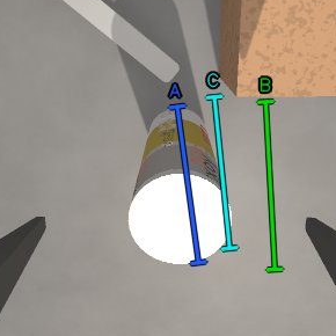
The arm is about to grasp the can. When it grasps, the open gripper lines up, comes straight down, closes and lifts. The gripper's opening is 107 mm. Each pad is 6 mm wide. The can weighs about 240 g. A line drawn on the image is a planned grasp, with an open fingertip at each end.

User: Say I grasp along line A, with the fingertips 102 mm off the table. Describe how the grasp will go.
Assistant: It's held firmly, and lifts cleanly.
